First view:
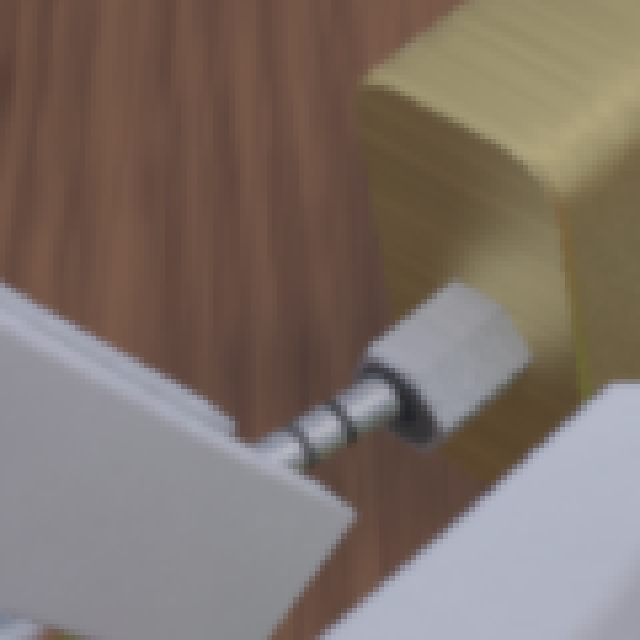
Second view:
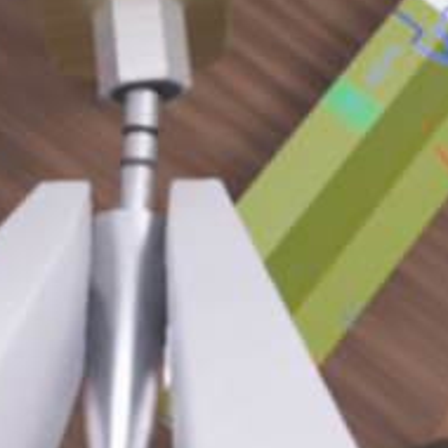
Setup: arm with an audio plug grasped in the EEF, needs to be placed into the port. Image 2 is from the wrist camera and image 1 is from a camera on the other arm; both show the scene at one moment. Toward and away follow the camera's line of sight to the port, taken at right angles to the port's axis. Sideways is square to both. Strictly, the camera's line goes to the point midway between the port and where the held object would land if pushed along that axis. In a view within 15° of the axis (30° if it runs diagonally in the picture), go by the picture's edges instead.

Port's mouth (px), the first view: [397, 403]

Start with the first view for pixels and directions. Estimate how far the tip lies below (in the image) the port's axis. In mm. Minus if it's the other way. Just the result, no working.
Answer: -1

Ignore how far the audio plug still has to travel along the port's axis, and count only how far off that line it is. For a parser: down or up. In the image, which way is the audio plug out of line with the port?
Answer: up
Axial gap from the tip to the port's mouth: 0 mm

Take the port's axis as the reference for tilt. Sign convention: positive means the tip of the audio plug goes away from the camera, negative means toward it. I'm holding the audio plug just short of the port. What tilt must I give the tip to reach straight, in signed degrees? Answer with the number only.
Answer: 4

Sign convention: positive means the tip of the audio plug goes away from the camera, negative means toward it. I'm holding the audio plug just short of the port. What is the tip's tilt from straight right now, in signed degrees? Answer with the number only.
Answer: -4
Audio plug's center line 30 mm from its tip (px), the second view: [122, 383]
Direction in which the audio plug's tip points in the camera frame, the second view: [0.04, -0.93, 0.36]

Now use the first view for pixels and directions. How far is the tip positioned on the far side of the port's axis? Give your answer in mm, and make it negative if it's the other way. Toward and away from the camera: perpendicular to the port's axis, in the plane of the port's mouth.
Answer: -1
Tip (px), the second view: [143, 92]
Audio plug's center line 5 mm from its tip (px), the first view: [333, 426]
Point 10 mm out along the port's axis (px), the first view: [300, 483]
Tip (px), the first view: [389, 393]
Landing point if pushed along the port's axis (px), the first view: [392, 391]
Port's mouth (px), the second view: [145, 93]
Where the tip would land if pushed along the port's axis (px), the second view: [142, 89]
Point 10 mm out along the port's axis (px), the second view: [154, 184]

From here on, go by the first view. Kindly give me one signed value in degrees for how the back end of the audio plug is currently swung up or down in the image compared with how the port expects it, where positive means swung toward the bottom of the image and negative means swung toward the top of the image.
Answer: -8°
